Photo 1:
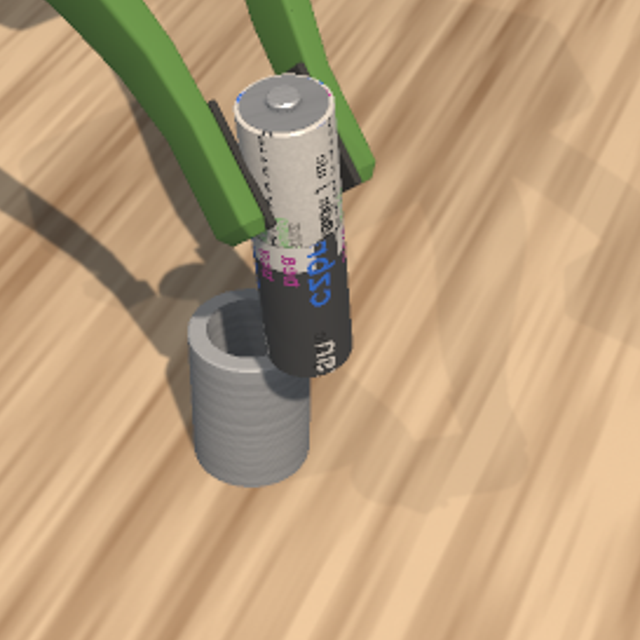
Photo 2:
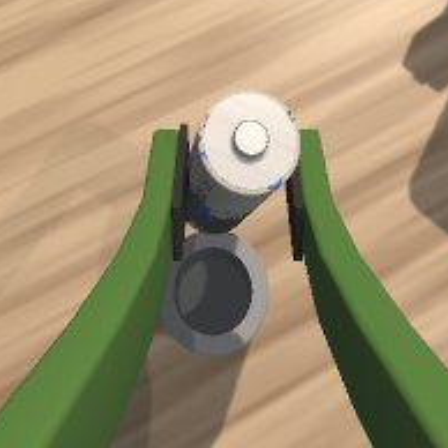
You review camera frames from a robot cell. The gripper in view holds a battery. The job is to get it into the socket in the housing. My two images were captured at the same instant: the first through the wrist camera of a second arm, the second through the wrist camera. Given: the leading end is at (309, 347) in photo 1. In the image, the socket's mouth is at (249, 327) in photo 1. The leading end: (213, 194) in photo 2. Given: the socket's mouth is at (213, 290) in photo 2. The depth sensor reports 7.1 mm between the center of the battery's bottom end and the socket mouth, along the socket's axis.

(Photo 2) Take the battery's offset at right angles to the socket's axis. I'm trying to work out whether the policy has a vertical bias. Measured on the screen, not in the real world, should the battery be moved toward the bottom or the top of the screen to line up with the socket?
Bottom
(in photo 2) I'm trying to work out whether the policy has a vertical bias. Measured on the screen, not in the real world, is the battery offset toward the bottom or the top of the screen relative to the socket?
Top
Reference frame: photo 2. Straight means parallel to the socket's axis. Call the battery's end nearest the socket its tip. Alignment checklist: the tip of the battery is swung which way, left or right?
left
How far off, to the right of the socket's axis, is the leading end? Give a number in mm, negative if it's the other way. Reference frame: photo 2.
0
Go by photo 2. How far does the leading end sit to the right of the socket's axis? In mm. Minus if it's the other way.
0
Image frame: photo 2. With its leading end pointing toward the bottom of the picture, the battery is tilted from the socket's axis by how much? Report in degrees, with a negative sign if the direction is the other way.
-1
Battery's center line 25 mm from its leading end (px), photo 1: (297, 234)
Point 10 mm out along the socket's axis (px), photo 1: (248, 284)
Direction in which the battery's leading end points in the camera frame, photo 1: [0.07, 0.67, 0.73]
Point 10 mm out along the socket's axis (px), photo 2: (212, 287)
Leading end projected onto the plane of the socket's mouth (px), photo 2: (213, 200)
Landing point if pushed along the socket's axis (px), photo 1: (309, 377)
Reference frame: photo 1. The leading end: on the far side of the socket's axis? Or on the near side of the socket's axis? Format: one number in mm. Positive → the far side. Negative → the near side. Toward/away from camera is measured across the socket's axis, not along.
-12
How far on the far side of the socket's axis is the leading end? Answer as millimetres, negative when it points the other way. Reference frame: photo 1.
-12
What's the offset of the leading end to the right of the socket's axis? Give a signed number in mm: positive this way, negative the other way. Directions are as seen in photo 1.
10
